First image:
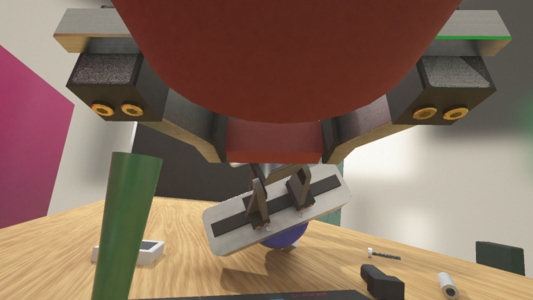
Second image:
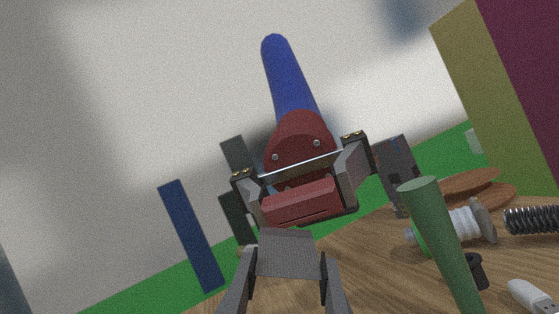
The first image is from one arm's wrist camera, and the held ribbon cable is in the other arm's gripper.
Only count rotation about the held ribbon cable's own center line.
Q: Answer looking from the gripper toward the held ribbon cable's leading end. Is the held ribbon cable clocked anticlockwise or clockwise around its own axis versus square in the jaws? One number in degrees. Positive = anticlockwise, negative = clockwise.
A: -3
